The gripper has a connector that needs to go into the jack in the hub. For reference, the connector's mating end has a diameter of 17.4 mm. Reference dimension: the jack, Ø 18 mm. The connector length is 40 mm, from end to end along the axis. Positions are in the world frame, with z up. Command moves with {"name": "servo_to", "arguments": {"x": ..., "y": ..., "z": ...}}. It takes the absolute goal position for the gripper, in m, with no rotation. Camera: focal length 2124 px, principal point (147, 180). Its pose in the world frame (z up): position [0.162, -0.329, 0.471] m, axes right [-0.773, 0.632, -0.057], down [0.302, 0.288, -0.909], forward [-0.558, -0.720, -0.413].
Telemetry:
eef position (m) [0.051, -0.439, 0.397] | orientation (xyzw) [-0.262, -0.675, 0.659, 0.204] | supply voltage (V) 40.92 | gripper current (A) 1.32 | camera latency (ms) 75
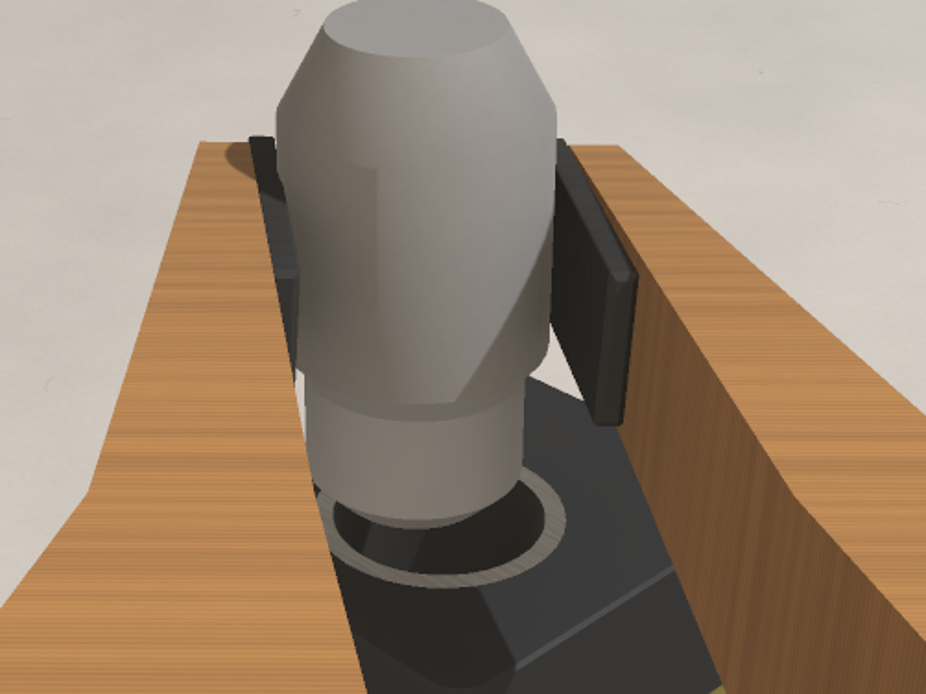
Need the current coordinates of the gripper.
[0.051, -0.439, 0.397]
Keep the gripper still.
{"name": "servo_to", "arguments": {"x": 0.051, "y": -0.439, "z": 0.397}}
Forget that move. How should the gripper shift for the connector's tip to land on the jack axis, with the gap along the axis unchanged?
{"name": "servo_to", "arguments": {"x": 0.046, "y": -0.441, "z": 0.397}}
